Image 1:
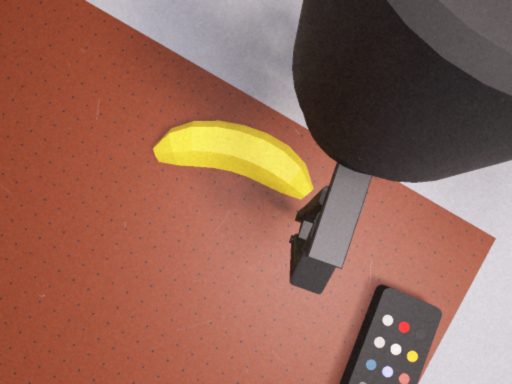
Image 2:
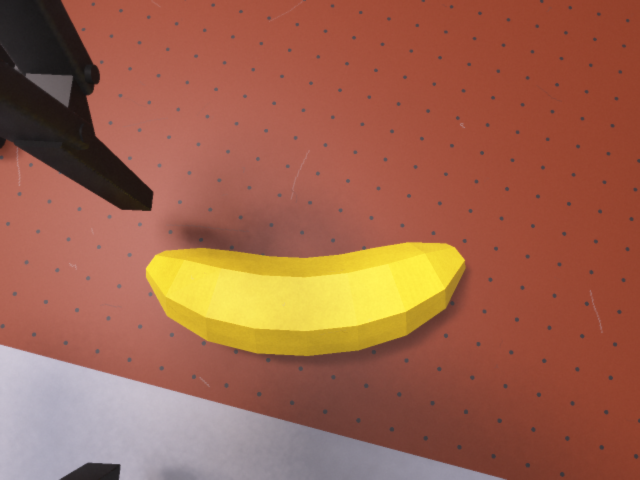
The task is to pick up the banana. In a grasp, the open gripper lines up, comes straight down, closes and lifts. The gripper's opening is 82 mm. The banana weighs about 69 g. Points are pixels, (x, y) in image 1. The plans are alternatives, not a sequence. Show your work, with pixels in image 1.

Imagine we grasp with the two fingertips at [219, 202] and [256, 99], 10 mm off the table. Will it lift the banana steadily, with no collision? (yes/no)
Way in: clear.
The fingers overlap it by 21 mm from their tips.
Width at the pads: 35 mm
Once gripped, the pads press on it about 5° from head-on.
Weight: about 69 g
Center of mass: [235, 153], 4 mm horizontally from the middle of where it's gripped
The pads can hold that.
Answer: yes

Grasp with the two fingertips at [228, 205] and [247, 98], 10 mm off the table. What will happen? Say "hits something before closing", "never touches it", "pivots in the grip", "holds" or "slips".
Way in: clear.
The fingers overlap it by 21 mm from their tips.
Width at the pads: 35 mm
Once gripped, the pads press on it about 5° from head-on.
Weight: about 69 g
Center of mass: [235, 153], 4 mm horizontally from the middle of where it's gripped
The pads can hold that.
Answer: holds
